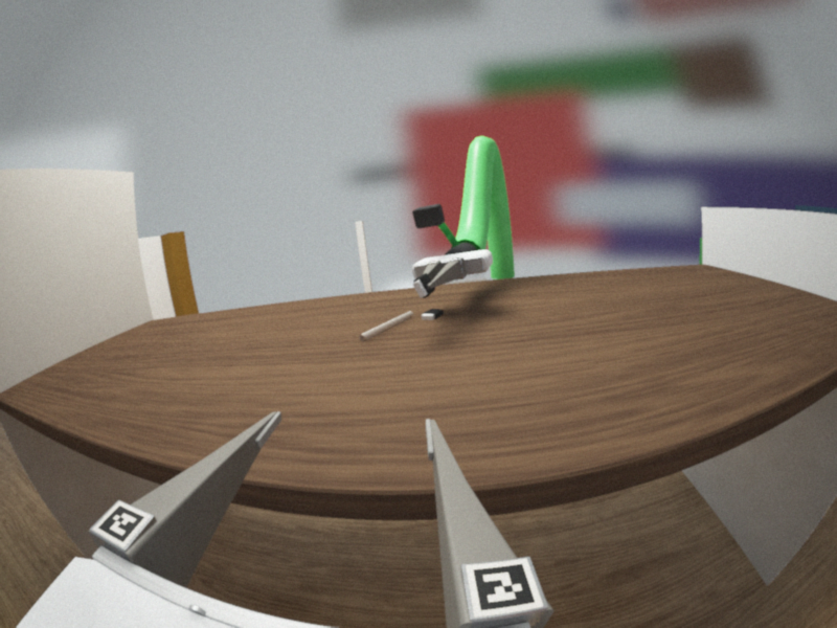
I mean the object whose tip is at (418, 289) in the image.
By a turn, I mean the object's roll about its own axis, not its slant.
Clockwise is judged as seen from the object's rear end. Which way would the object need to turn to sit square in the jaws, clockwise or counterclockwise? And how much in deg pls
20° counterclockwise
